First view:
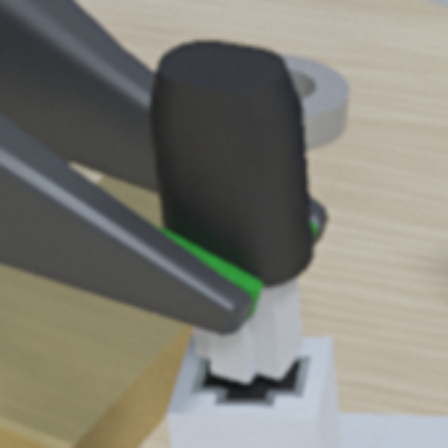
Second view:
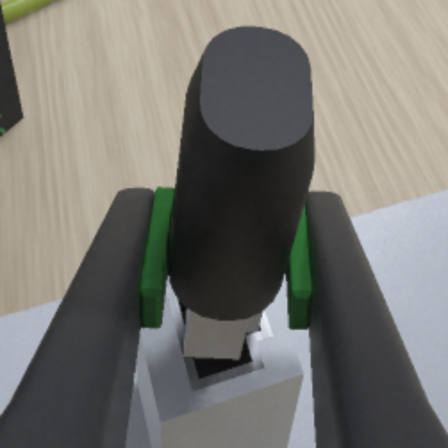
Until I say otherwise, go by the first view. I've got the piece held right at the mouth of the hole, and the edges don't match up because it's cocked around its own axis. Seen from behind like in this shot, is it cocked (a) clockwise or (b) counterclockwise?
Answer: a
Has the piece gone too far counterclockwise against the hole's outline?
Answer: No
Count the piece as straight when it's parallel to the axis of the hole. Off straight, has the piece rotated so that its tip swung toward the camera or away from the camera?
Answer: Away from the camera
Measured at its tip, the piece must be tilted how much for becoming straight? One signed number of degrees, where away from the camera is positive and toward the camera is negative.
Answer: -5°
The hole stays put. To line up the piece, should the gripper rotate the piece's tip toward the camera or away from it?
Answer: Rotate the tip 5° toward the camera.
